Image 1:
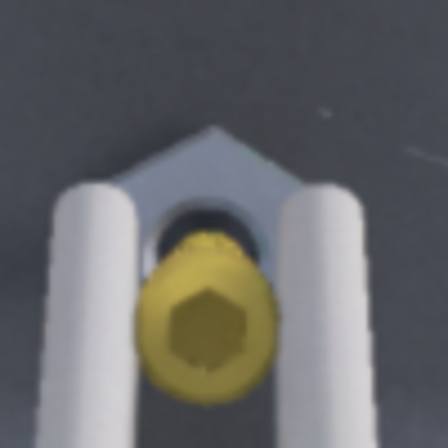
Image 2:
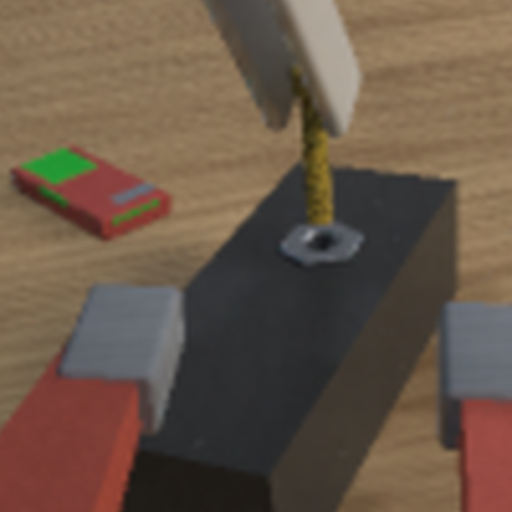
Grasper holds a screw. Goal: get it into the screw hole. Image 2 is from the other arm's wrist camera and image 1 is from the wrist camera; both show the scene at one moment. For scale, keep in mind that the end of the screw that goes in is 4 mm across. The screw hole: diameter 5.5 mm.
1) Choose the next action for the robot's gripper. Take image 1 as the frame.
It's lined up and straight, so guide it straight in.

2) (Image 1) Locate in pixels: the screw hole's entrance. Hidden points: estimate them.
[206, 260]

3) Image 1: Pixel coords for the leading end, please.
[206, 270]

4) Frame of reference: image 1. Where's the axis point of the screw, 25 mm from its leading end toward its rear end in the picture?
[206, 328]

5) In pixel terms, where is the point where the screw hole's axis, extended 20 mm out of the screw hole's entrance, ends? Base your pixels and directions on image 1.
[206, 301]

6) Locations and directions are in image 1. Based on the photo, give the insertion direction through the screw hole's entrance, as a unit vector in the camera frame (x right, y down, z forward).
[0.01, -0.14, 0.99]

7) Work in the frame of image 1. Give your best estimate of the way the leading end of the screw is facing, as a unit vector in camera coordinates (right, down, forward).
[0.01, -0.14, 0.99]

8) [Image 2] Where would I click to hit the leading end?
[319, 220]

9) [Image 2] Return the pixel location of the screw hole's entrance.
[321, 240]

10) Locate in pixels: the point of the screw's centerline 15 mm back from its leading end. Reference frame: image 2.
[314, 133]

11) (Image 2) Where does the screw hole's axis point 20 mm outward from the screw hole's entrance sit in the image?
[314, 124]

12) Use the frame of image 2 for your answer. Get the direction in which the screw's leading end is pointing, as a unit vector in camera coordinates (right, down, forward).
[0.00, 0.87, 0.50]

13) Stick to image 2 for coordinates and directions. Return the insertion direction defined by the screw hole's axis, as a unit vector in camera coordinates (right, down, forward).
[0.00, 0.87, 0.49]

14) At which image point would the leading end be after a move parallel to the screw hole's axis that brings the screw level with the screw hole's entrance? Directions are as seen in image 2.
[321, 240]

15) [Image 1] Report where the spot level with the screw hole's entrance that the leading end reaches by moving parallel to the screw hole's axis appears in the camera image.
[206, 263]
